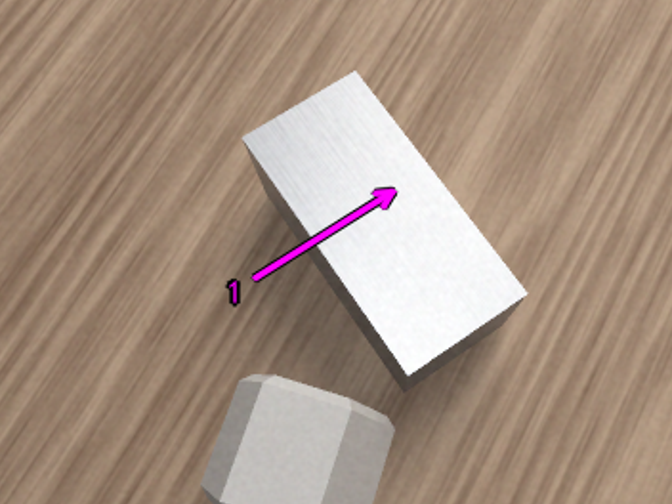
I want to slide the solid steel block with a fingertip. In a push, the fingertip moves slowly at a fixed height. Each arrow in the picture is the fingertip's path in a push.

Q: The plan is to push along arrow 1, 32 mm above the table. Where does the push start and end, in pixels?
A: From [255, 277] to [392, 191]

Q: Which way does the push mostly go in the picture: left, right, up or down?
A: right

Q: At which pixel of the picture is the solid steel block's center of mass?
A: [380, 238]

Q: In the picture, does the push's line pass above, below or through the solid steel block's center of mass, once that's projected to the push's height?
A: Above it

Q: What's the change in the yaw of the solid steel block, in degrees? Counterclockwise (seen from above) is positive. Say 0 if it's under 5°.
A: -18
